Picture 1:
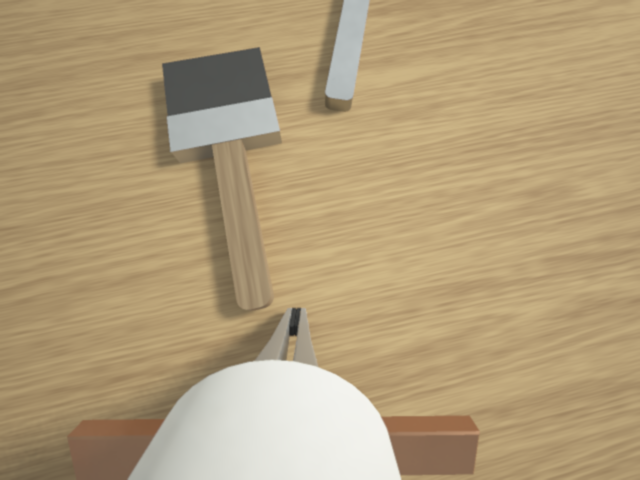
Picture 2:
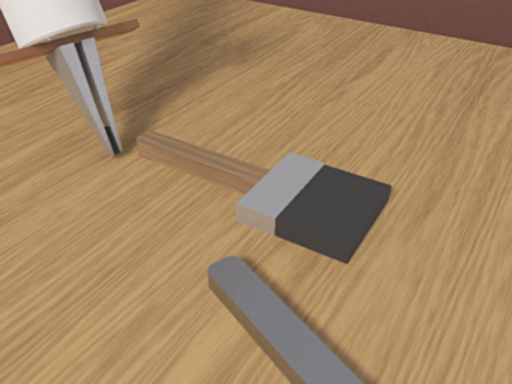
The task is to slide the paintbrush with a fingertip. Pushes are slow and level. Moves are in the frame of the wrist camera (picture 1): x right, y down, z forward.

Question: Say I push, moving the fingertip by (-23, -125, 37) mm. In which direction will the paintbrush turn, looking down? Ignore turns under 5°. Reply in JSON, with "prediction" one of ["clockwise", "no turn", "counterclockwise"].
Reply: {"prediction": "counterclockwise"}

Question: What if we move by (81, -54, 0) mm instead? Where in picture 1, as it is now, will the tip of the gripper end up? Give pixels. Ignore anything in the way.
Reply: (446, 211)
